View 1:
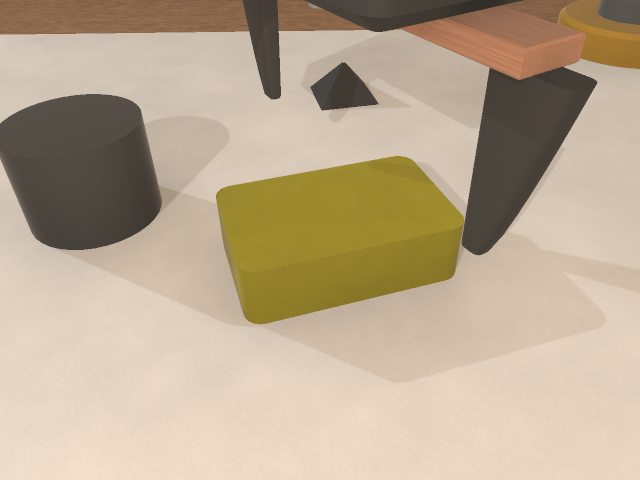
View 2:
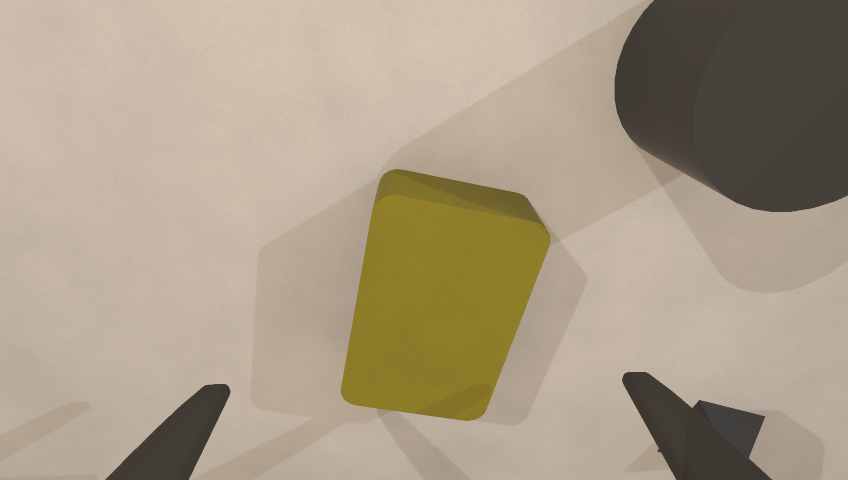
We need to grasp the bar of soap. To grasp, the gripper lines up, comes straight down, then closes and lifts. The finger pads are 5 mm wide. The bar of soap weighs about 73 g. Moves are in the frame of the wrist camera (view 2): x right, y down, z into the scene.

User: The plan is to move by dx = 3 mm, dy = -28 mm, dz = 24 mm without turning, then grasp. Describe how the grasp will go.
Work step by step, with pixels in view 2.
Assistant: Open fingertips: [270, 278] and [597, 269]
Their height above the table: 10 mm
Way in: clear.
The fingers overlap it by 13 mm from their tips.
Width at the pads: 51 mm
Once gripped, the pads press on it about 10° from head-on.
Weight: about 73 g
Center of mass: [434, 302], 10 mm horizontally from the middle of where it's gripped
The pads can hold that.
Answer: It's held firmly, and lifts cleanly.

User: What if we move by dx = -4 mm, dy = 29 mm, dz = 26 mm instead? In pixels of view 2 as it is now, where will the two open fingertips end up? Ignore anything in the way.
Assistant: [251, 451] and [574, 441]

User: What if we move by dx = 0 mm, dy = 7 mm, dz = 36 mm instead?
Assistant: [274, 375] and [576, 366]
